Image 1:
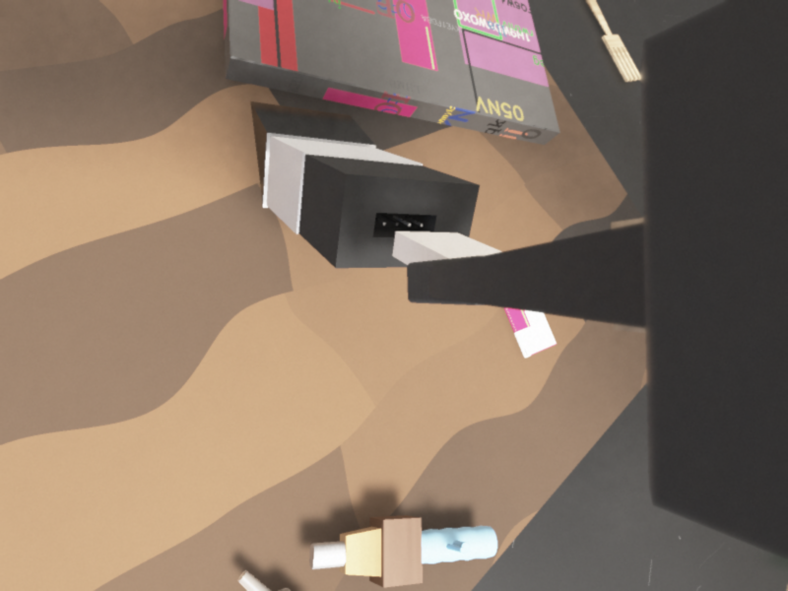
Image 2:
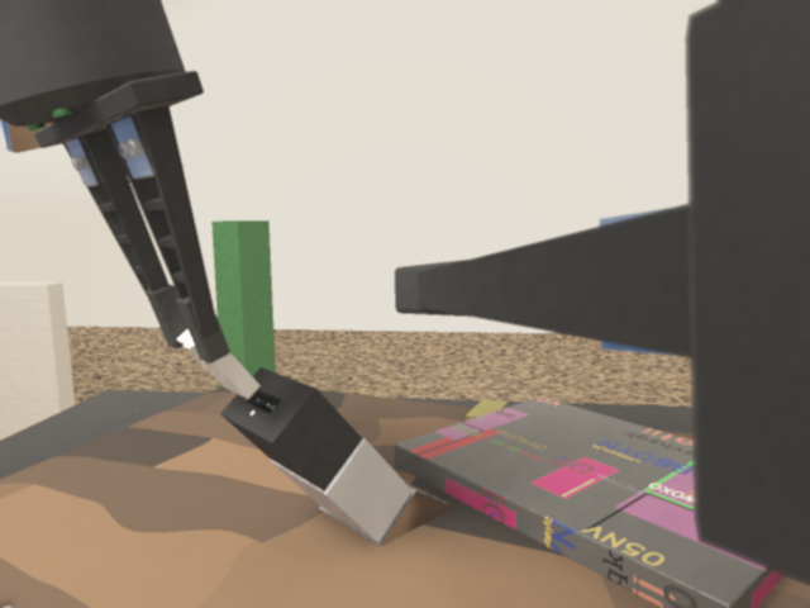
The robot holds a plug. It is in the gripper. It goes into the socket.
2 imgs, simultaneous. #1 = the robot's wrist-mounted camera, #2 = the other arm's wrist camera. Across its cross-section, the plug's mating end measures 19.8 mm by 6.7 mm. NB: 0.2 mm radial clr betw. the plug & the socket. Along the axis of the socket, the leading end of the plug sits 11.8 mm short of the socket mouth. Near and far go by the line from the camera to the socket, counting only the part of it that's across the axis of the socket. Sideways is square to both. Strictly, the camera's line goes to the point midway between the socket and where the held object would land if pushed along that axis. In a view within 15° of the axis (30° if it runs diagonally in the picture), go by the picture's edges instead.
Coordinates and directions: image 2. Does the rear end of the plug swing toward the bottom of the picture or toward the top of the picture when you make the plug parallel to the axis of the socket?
Down

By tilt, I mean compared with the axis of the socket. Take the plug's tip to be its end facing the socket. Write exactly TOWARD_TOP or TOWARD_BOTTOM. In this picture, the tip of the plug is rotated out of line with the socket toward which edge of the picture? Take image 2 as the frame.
TOWARD_BOTTOM

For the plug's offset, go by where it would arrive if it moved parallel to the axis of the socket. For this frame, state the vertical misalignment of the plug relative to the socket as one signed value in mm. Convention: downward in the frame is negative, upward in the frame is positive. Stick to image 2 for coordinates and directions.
-2 mm

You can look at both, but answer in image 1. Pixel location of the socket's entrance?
(405, 225)

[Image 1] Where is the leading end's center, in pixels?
(425, 243)

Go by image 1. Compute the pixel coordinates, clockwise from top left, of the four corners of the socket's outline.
(376, 212), (436, 215), (432, 238), (372, 237)

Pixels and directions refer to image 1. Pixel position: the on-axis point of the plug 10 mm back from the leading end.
(444, 253)

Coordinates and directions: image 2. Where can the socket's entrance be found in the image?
(263, 401)

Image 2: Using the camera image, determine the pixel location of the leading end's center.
(242, 387)

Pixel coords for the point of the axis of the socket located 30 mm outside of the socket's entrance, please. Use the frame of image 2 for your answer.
(215, 354)

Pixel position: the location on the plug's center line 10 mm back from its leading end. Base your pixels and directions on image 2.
(227, 370)

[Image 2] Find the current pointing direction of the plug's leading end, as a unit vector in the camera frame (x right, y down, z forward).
[0.45, 0.72, 0.53]

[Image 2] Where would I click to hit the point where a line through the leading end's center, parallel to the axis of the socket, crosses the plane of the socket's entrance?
(260, 404)

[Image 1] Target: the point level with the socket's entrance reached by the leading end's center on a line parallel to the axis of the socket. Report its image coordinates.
(405, 232)
